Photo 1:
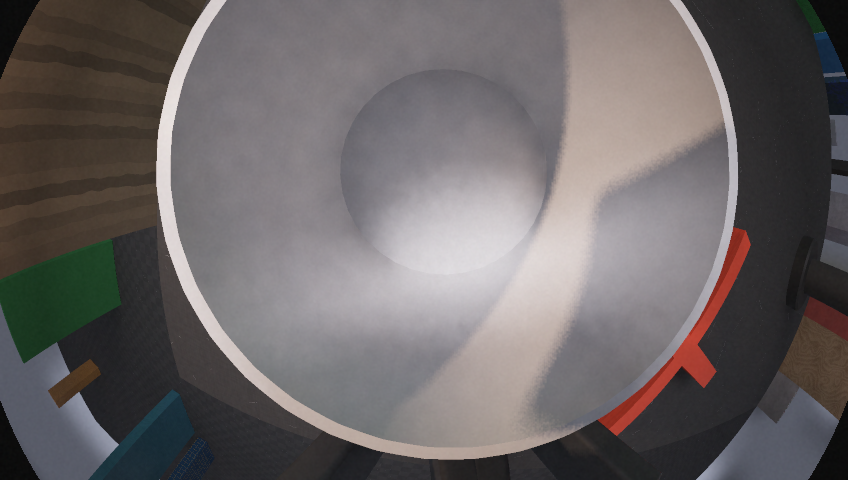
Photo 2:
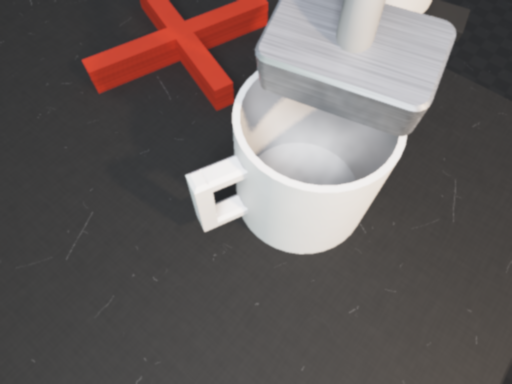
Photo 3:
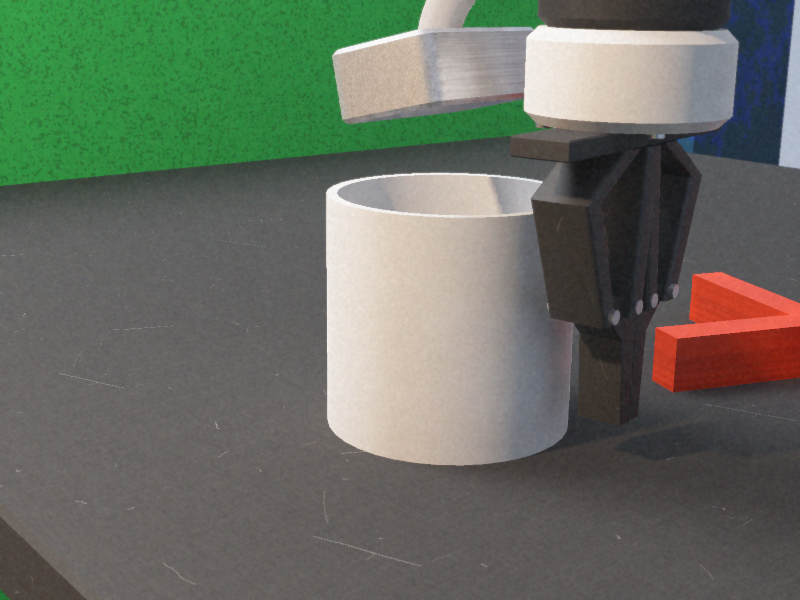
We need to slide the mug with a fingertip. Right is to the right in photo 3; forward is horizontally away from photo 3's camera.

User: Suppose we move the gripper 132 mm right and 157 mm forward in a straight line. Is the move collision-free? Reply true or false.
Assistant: false
